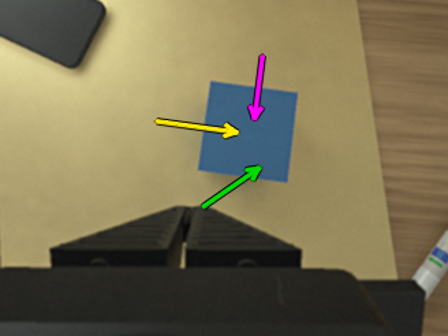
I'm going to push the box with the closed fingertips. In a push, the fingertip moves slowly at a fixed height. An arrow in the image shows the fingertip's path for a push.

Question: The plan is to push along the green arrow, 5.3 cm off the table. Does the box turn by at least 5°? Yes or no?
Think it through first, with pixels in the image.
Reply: The push goes from (203, 206) to (258, 168).
In the image, it goes mostly right.
The center of mass is at (244, 134).
The push's line passes below the center of mass.
Pushing right, below the center of mass, turns it counterclockwise.
Answer: Yes
